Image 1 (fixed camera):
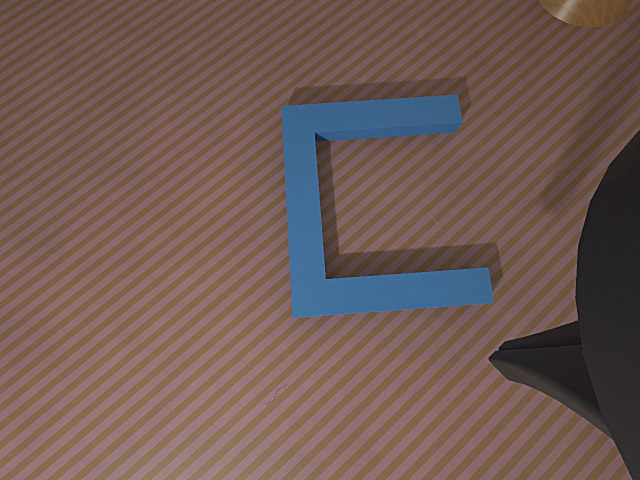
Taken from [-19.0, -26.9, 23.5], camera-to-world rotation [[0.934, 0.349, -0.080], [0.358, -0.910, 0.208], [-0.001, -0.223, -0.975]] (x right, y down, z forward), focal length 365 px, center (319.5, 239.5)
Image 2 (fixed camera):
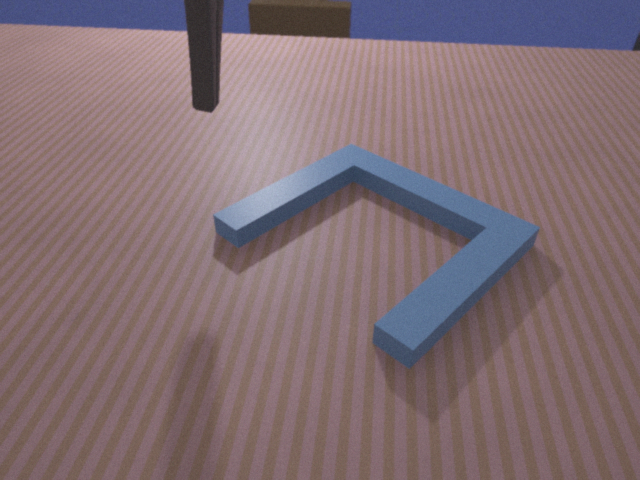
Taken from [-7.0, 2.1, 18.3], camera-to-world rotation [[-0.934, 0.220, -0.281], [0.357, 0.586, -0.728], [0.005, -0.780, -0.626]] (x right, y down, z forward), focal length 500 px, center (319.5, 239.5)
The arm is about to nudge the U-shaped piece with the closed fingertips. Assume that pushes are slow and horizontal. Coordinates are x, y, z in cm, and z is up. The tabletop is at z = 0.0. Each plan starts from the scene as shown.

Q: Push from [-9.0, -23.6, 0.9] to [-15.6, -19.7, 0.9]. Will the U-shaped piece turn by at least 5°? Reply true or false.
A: true

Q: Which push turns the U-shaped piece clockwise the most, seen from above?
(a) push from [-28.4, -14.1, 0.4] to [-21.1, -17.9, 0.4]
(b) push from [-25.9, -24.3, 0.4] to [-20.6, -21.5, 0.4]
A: (a)

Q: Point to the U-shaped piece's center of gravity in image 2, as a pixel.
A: [388, 219]
